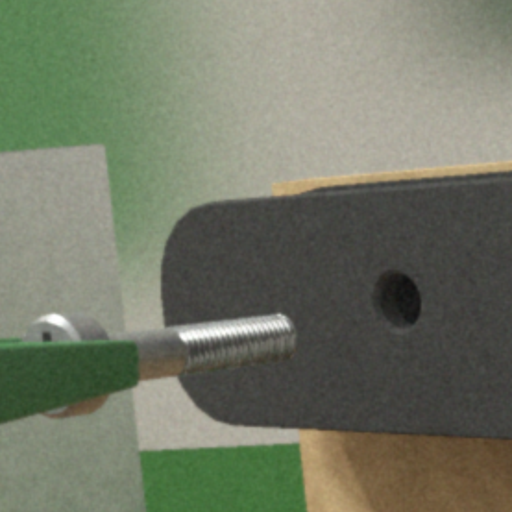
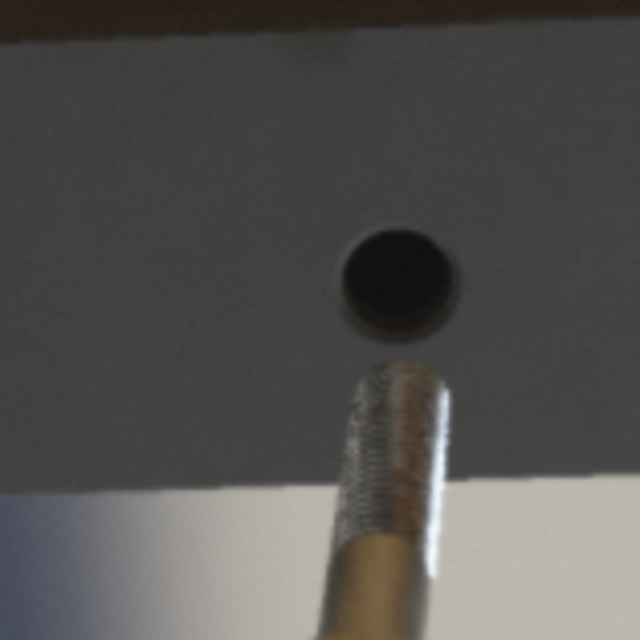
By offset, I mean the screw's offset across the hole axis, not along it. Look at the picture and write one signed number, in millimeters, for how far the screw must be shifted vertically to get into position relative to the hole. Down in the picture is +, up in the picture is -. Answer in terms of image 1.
-1.4 mm
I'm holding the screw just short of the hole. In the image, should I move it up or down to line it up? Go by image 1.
up
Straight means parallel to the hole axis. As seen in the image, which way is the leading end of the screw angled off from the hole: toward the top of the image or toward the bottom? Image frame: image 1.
bottom
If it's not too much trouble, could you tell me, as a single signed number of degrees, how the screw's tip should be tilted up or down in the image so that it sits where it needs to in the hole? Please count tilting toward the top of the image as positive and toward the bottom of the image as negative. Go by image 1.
+3.4°
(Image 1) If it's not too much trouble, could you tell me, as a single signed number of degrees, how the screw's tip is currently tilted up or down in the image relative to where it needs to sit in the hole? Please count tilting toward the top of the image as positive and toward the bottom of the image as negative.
-3.4°
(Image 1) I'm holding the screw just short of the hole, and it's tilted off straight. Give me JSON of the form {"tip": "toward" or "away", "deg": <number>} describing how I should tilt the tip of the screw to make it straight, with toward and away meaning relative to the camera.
{"tip": "toward", "deg": 5.0}
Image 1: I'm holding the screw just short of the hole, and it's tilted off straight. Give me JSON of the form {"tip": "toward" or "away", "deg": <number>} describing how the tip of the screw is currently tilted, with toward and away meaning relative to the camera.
{"tip": "away", "deg": 5.0}
